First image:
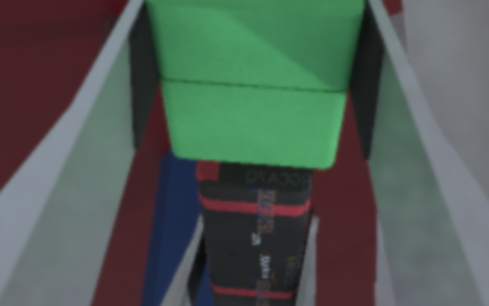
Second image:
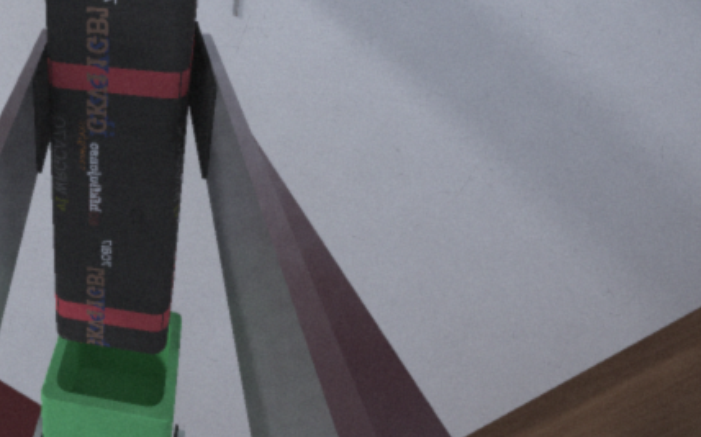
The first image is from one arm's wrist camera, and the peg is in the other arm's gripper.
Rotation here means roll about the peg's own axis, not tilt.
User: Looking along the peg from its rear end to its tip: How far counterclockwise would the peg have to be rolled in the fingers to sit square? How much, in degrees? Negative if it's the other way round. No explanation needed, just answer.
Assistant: 8
